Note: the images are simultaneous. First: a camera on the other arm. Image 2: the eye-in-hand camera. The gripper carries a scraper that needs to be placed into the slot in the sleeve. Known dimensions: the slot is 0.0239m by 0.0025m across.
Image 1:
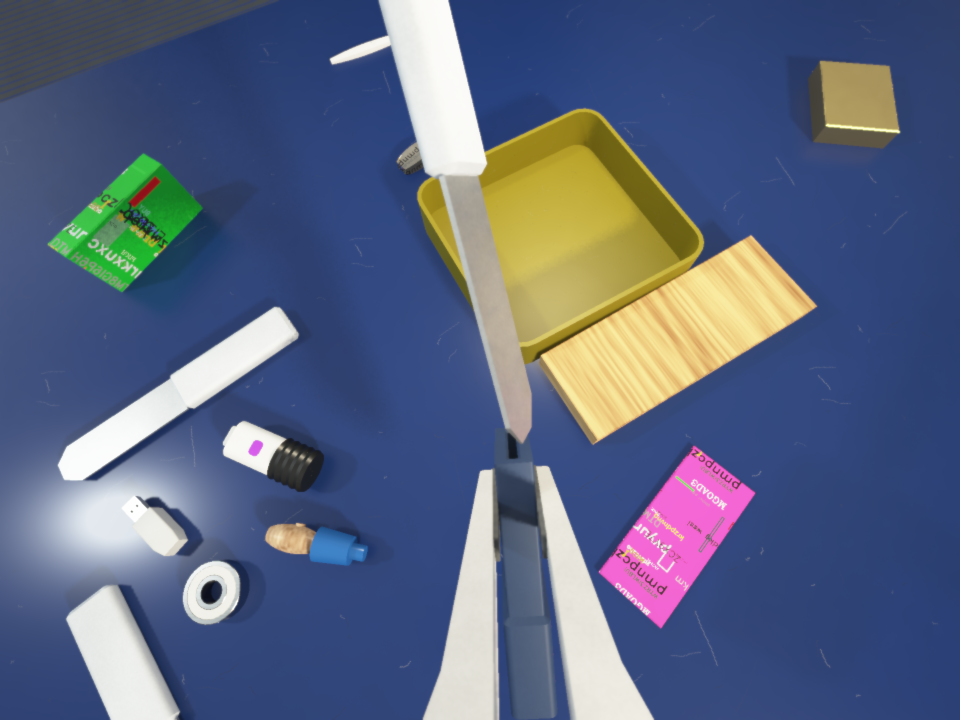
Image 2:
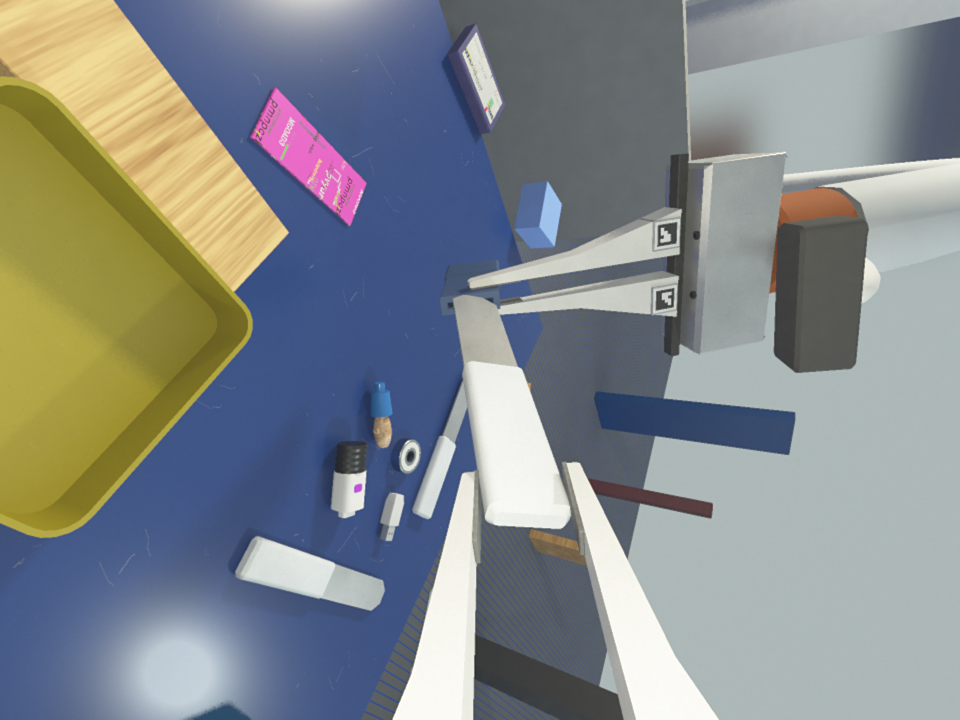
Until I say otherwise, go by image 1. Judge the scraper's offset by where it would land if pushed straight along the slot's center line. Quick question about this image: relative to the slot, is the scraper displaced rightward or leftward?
It's displaced rightward.

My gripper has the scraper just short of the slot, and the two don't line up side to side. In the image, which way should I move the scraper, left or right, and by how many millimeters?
Left, 4.2 mm

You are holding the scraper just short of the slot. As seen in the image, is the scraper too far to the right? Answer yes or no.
Yes

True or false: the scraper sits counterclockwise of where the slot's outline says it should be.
False.

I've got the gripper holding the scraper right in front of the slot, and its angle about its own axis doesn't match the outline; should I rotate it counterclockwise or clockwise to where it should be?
Rotate it 19° counterclockwise.

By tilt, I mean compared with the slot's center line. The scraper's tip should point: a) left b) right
a

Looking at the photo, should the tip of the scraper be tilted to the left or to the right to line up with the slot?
To the left.

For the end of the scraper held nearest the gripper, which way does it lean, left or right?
left

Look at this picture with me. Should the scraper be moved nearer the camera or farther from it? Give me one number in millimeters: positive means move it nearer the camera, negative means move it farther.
-2.0 mm

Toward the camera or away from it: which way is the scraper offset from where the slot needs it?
Toward

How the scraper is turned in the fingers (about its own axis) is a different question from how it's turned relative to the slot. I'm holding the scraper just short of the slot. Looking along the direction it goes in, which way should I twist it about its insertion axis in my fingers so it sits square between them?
Counterclockwise

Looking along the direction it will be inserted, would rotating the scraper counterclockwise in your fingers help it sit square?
Yes

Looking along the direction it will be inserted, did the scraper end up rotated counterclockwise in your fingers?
No

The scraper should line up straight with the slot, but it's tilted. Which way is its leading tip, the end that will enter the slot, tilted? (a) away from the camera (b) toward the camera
a

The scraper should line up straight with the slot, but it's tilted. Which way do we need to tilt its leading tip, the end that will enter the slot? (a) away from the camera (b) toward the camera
b
